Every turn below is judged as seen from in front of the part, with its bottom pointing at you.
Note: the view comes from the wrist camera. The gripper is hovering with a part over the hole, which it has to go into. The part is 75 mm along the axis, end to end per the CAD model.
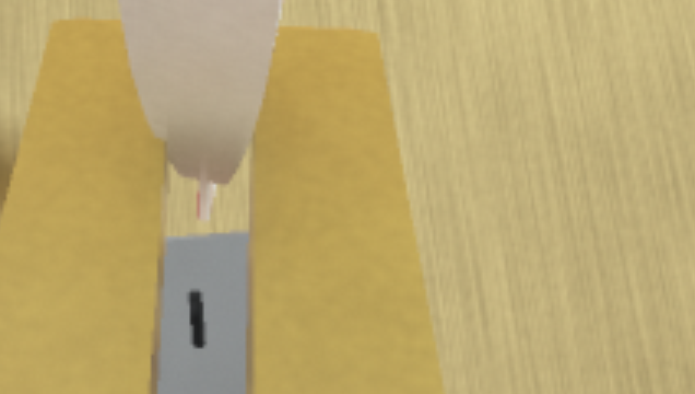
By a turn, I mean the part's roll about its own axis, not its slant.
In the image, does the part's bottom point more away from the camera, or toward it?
Away

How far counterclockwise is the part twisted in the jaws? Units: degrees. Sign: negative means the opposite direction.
10
